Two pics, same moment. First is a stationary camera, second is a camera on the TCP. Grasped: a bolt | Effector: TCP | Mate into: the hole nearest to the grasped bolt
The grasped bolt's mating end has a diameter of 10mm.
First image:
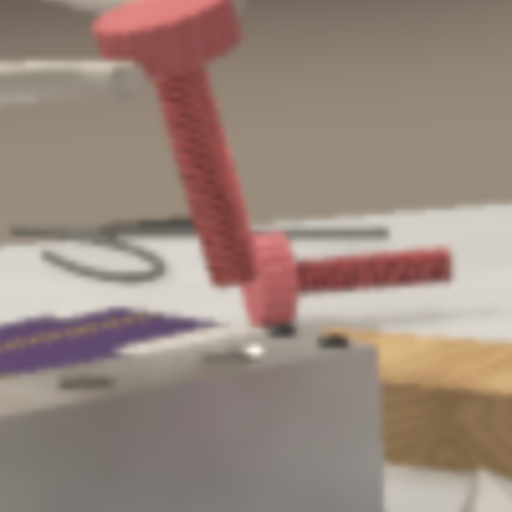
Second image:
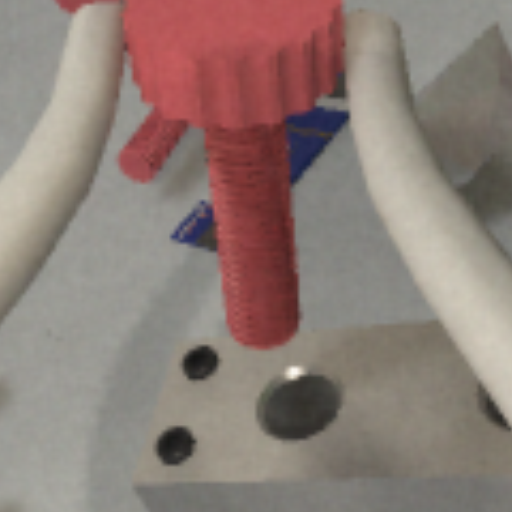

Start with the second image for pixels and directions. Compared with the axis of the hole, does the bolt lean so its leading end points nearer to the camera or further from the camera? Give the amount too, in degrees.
Further, 7 deg
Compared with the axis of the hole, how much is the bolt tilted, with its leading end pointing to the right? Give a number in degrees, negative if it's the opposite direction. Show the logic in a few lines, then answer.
Leading end at (264, 322)
30 mm back along its center line: (246, 149)
If it were straight, that would be at (182, 152)
The difference has a component of 59.1 px to the right
At about 8.36 px/mm, that's 59.1 / 8.36 = 7.1 mm
Its rear end leans asin(7.1 / 30) = 14° that way, so its leading end points to the left
=> -14
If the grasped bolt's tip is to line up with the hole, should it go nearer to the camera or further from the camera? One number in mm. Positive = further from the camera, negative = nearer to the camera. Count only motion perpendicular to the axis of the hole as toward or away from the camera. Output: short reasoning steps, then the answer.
The second image: leading end at (264, 322), hole at (299, 401)
The first image: leading end at (236, 277), hole at (230, 354)
Let g be the gap along the axis, d the offset away from the second image's camera, and s the offset to the right in the second image
s ≈ 0.3 mm
In the second image it looks 11.1 mm out along the axis: 0.69 g + 0.72 d = 11.1
In the first image it looks 13.5 mm out along the axis: 0.98 g - 0.08 d - 0.19 s = 13.5
Solving: g = 14.0 mm, d = 2.0 mm
=> -2.0
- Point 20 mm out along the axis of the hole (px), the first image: (225, 244)
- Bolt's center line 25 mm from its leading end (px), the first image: (200, 148)
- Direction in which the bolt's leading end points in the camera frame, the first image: [0.32, 0.91, 0.26]
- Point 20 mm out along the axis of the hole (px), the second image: (251, 301)
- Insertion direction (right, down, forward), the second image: [0.34, 0.80, 0.49]
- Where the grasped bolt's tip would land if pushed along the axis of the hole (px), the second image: (297, 391)
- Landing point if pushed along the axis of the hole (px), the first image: (240, 354)
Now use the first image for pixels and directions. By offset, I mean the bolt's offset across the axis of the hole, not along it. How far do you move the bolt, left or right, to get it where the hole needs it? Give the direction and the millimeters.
1.6 mm left
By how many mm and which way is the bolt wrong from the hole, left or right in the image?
1.6 mm right
